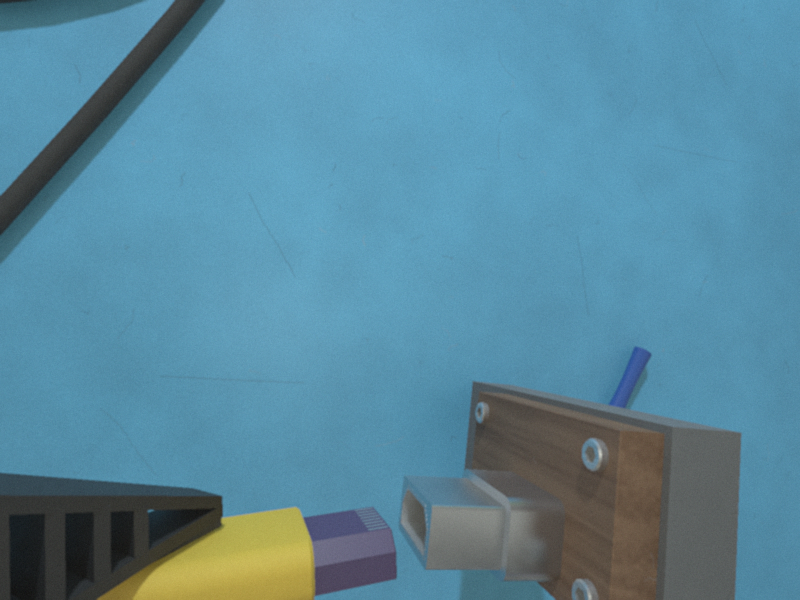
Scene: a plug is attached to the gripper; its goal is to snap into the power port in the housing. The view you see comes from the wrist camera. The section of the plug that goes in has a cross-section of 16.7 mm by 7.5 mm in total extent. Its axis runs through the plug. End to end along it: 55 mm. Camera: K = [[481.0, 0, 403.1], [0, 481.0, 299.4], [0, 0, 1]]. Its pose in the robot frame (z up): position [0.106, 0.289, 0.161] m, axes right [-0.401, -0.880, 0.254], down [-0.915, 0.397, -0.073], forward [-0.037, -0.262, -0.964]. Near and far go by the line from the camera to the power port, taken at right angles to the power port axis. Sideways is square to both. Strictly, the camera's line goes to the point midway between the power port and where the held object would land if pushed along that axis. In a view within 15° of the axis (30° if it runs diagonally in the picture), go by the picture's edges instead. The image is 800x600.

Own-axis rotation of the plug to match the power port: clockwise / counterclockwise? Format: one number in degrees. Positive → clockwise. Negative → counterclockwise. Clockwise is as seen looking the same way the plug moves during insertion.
0.7
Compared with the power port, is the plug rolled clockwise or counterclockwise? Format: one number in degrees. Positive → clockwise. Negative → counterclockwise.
-0.7
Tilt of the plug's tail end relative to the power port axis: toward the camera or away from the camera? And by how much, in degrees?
1.2 degrees toward
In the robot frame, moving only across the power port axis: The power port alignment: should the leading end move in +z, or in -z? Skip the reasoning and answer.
-z
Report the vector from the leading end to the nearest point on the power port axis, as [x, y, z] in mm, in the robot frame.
[0.7, -0.4, -8.4]
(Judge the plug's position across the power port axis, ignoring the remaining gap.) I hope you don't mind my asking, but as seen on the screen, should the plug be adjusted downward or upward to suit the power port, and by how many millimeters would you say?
Upward, 4 mm
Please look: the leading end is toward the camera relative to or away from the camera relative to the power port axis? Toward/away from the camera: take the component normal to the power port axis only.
Toward
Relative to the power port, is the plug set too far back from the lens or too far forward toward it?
Too far forward toward the lens, 8 mm.
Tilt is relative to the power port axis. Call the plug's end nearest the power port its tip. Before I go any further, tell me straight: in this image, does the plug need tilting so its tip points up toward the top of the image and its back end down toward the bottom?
No
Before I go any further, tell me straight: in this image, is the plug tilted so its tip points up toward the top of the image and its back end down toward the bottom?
Yes
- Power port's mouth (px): (413, 517)
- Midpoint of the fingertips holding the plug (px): (207, 552)
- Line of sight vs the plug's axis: 75.3 degrees
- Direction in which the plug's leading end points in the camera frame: [0.94, -0.01, 0.33]
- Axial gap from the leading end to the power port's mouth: 8 mm
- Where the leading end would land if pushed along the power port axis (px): (425, 537)
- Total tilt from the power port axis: 9.7 degrees
